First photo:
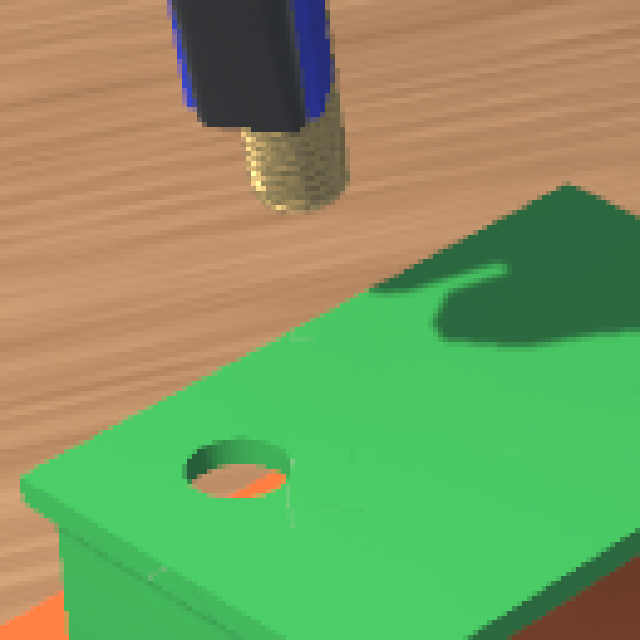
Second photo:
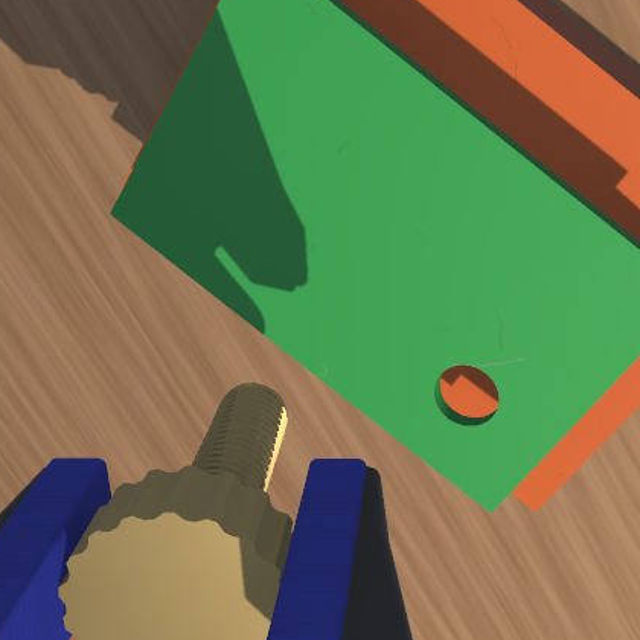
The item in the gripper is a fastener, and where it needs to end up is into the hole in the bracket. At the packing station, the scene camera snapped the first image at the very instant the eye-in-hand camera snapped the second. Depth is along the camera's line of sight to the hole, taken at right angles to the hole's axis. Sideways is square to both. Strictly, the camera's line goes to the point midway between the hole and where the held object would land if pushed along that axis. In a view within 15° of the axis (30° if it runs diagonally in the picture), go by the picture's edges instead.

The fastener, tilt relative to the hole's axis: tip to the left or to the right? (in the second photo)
Left

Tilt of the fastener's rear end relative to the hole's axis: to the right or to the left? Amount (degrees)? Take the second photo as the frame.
13 degrees right

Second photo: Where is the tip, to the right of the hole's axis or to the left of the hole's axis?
Left

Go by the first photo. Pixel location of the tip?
(299, 180)

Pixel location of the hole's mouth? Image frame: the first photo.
(237, 468)

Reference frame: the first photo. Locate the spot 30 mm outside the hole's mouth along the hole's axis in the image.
(225, 246)

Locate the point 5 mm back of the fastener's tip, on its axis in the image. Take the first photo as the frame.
(295, 151)

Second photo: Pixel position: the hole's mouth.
(466, 396)

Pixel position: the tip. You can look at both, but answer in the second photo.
(254, 412)

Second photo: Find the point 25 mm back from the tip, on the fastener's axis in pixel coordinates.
(226, 486)

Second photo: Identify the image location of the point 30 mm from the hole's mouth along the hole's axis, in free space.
(416, 474)

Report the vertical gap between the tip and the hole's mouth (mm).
19.5

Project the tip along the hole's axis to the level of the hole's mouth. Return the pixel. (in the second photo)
(300, 368)

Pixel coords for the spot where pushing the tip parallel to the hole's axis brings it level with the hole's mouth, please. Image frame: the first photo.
(305, 317)

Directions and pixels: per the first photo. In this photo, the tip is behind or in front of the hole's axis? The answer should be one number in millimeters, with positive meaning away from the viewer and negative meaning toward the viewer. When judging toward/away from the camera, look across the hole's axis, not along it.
31.5
